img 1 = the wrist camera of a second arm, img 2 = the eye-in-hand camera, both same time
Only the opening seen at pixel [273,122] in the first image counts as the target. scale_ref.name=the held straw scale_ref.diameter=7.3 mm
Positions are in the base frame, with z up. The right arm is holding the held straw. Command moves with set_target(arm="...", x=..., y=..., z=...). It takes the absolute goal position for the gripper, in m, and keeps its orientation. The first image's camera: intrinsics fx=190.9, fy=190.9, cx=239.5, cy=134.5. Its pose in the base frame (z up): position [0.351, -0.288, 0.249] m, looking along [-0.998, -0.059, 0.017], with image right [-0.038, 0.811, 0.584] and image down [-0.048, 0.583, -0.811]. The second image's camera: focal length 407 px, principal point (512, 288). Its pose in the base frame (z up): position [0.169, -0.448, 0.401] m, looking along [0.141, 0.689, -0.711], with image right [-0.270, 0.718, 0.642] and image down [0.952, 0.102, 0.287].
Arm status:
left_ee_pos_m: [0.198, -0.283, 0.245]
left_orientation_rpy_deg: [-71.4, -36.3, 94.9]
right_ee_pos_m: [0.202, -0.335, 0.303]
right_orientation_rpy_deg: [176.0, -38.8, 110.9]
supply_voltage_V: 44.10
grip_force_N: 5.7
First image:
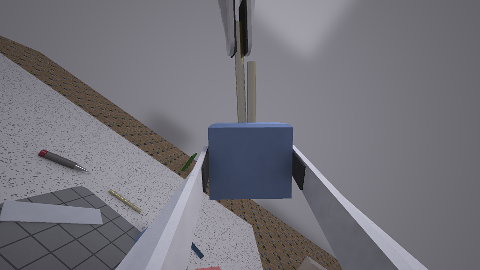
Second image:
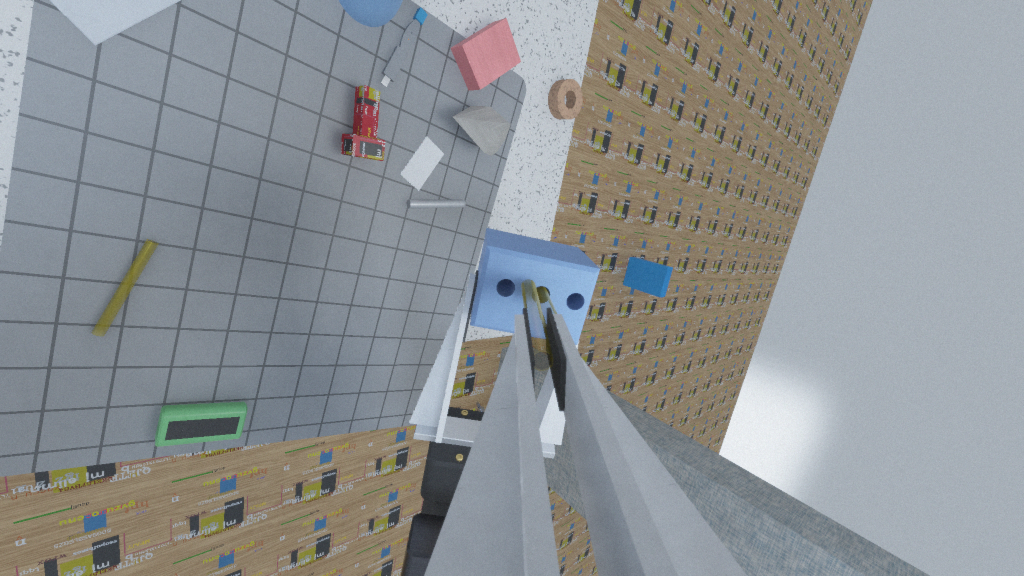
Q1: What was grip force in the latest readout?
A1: 5.7 N

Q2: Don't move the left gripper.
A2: set_target(arm="left", x=0.198, y=-0.283, z=0.245)
